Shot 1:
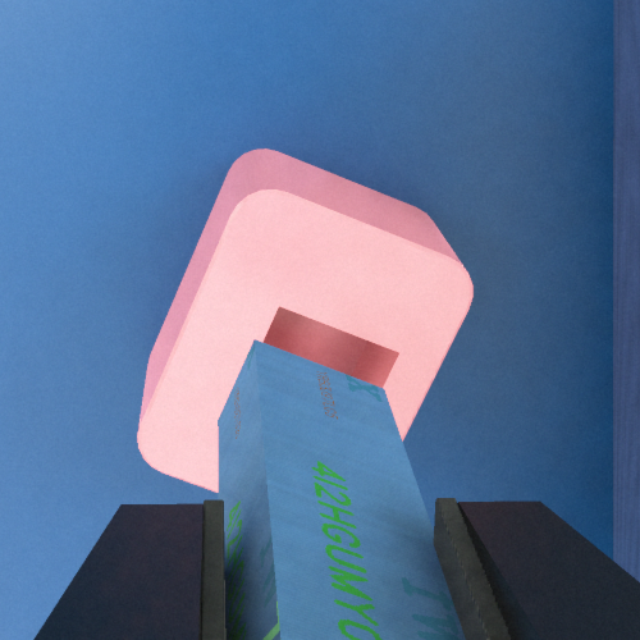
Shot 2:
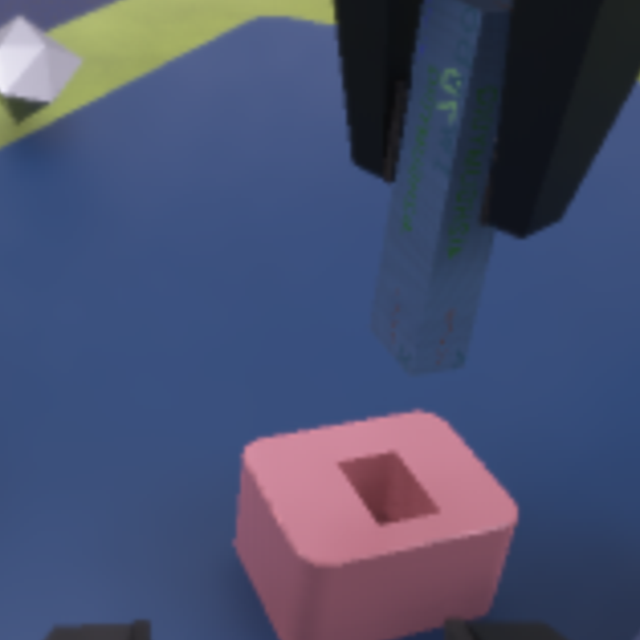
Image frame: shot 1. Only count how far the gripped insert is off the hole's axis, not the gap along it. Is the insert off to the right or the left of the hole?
It's off to the left.
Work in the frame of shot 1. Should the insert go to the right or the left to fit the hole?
It should go to the right.
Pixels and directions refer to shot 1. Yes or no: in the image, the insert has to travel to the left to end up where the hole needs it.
No
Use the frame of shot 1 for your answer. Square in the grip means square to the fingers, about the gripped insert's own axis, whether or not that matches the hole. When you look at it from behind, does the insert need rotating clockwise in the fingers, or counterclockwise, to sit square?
counterclockwise
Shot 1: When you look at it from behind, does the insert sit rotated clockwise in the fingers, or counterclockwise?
clockwise
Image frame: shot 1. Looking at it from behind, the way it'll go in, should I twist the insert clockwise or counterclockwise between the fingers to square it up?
counterclockwise
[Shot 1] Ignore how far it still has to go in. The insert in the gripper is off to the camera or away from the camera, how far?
To the camera, 7 mm.
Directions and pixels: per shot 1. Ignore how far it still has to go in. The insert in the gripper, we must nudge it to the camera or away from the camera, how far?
Away from the camera, 7 mm.
